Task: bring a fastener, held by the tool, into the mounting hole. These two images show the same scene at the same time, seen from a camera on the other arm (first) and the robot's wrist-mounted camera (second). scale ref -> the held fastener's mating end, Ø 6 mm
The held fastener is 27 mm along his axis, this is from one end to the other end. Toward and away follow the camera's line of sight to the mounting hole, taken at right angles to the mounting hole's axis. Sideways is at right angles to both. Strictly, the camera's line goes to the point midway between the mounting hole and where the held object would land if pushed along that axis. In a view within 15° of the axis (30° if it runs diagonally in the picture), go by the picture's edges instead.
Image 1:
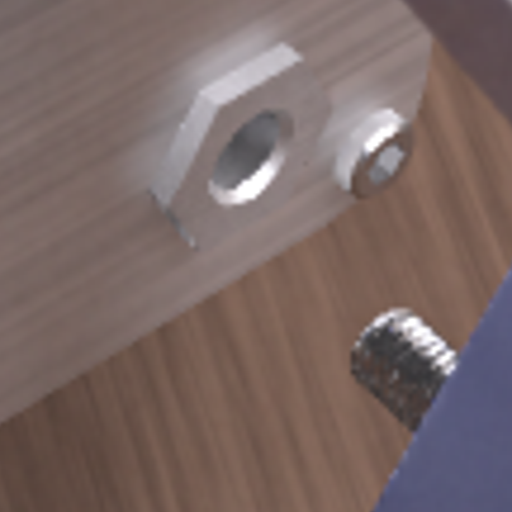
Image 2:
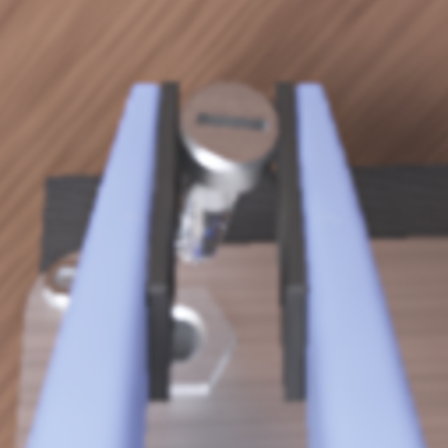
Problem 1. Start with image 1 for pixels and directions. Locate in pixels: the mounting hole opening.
(252, 157)
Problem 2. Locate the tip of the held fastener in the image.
(384, 344)
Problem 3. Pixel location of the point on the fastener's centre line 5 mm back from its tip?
(430, 388)
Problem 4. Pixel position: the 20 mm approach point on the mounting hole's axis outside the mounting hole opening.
(467, 320)
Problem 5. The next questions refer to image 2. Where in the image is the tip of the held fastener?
(195, 240)
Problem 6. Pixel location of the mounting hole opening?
(175, 336)
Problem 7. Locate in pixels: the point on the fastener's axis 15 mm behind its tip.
(215, 177)
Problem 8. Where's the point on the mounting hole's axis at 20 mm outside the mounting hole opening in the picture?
(172, 249)
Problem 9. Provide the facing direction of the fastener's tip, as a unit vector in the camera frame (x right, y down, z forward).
[-0.17, 0.67, 0.73]
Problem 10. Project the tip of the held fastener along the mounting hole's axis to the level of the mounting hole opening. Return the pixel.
(197, 308)
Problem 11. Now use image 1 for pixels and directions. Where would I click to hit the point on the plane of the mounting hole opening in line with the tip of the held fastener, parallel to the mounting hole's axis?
(218, 215)
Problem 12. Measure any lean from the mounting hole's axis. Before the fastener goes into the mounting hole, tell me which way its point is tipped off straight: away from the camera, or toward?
Away
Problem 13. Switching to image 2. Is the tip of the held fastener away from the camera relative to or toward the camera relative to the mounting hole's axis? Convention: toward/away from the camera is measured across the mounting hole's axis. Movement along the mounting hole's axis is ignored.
away
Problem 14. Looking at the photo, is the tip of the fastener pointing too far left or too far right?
It's pointing too far left.
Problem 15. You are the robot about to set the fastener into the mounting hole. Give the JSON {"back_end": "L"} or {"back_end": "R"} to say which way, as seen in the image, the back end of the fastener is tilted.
{"back_end": "R"}
